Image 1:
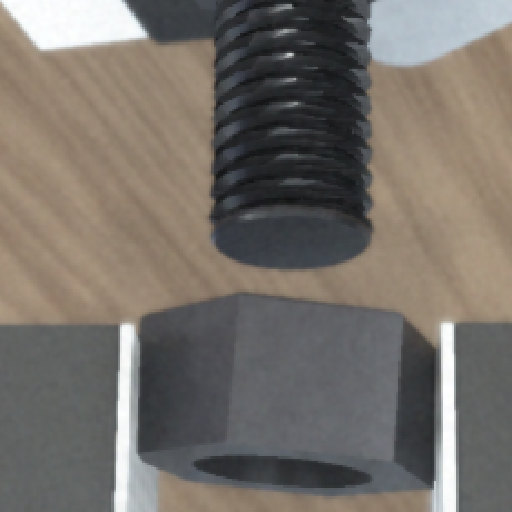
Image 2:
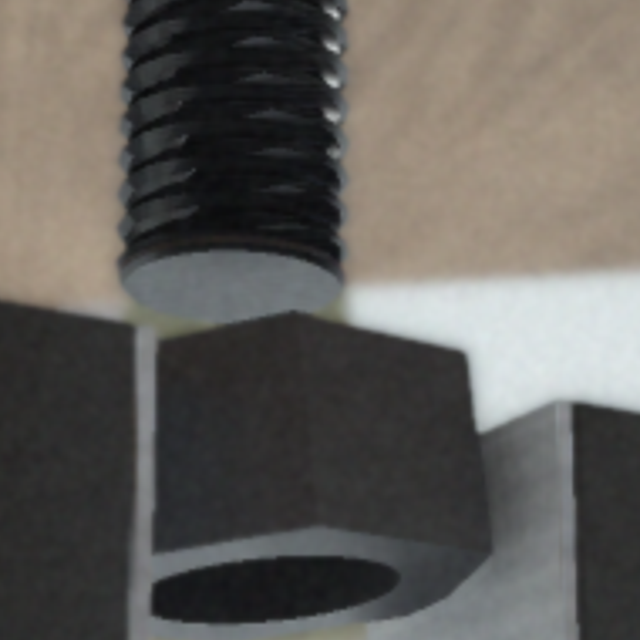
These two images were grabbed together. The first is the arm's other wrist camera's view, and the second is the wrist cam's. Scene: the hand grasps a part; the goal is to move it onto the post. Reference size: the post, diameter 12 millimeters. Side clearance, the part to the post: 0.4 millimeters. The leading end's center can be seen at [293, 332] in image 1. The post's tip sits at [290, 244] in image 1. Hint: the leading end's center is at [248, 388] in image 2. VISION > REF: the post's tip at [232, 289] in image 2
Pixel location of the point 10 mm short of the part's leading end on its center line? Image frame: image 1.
[282, 469]

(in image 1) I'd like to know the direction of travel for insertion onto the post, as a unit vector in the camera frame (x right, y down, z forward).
[0.01, -0.96, 0.28]

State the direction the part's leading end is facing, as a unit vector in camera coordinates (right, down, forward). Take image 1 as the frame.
[0.09, -0.97, 0.21]

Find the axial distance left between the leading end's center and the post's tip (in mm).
6 mm

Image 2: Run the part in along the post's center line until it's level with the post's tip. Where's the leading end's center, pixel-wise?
[249, 275]

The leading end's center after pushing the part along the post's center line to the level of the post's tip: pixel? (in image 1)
[294, 255]

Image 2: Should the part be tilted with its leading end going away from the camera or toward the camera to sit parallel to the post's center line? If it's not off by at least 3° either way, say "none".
none

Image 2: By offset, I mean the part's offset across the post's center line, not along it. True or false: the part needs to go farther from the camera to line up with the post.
True

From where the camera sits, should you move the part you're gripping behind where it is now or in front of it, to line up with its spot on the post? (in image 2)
Behind

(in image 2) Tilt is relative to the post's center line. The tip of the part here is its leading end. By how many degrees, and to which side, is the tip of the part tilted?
5.6° to the left

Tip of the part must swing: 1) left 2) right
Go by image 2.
2

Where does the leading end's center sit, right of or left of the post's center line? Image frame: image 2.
right

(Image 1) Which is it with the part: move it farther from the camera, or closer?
Move it closer to the camera, 2 mm.
